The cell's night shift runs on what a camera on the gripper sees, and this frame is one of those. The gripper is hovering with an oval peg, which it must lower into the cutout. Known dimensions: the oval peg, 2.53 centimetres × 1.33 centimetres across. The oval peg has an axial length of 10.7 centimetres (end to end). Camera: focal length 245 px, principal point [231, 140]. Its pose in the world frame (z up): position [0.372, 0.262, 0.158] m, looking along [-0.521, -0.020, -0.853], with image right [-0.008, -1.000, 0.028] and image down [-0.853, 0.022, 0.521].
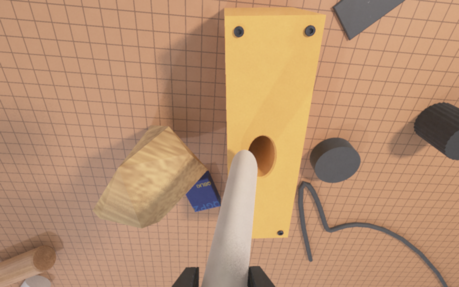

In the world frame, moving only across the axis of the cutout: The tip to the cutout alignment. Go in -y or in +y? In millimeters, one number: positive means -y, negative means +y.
+9.7
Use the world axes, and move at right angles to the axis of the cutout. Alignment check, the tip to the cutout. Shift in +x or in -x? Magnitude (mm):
+x, 0.5 mm
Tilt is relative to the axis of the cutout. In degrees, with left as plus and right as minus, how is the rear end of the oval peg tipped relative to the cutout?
+9.8°
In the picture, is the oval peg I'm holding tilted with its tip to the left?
No
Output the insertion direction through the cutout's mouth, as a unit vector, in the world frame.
[0.00, 0.00, -1.00]
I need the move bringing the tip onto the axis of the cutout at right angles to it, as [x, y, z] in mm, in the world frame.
[0.5, -9.7, 0.0]
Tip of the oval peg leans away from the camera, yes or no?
Yes
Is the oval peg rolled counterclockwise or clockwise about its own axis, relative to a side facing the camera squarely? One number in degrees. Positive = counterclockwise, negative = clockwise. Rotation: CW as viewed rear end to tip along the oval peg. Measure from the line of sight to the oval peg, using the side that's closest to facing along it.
+4.8
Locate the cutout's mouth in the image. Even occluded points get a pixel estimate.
[261, 158]
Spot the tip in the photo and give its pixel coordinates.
[243, 171]
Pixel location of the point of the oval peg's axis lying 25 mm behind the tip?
[237, 209]
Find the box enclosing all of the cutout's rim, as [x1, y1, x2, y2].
[247, 136, 275, 177]
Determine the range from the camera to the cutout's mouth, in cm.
13.0 cm
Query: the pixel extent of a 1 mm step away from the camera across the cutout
1.5
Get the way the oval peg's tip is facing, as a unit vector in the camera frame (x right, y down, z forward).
[0.15, -0.51, 0.85]
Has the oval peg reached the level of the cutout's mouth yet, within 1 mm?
no
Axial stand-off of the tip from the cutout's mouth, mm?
9.7 mm
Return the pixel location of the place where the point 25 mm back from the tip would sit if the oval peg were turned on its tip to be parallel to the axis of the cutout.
[248, 209]
